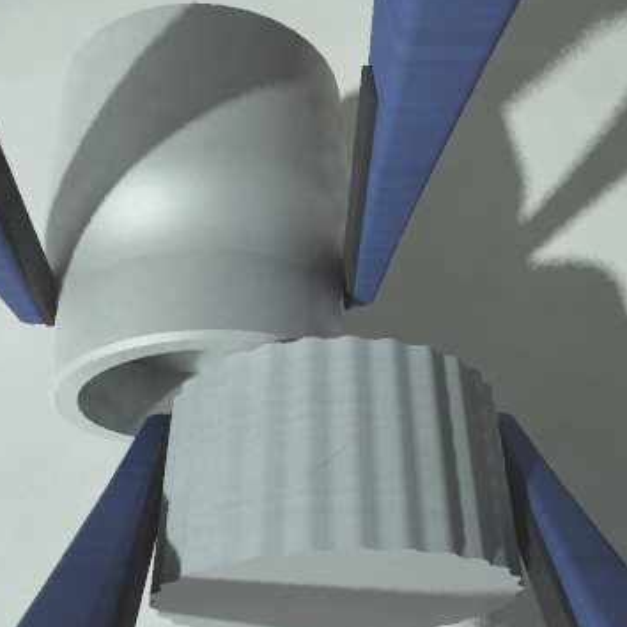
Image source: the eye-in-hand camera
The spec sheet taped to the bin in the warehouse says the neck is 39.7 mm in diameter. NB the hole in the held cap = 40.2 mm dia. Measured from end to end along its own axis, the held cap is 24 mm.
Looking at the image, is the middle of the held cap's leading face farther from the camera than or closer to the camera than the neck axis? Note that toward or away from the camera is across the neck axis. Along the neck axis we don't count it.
Farther
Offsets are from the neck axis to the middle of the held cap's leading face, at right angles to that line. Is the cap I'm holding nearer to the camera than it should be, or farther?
It's farther than it should be.
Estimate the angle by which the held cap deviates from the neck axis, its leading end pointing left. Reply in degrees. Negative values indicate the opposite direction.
-4
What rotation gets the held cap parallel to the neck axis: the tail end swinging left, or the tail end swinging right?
Right
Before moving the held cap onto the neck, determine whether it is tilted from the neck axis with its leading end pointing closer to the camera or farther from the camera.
Farther
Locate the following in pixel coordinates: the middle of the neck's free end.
(204, 400)
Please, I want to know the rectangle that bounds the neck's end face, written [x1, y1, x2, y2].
[54, 338, 343, 447]
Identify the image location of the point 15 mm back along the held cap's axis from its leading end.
(337, 526)
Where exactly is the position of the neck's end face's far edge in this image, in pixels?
(214, 446)
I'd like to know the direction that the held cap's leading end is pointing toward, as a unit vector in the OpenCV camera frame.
[-0.05, -0.78, 0.63]
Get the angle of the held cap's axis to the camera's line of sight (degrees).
66
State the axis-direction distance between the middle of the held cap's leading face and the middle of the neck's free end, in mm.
2.5
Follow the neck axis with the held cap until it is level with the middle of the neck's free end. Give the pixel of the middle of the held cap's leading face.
(333, 399)
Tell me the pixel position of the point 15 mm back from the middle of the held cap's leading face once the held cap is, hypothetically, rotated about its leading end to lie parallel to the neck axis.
(345, 528)
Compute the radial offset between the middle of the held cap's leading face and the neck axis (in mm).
18.1
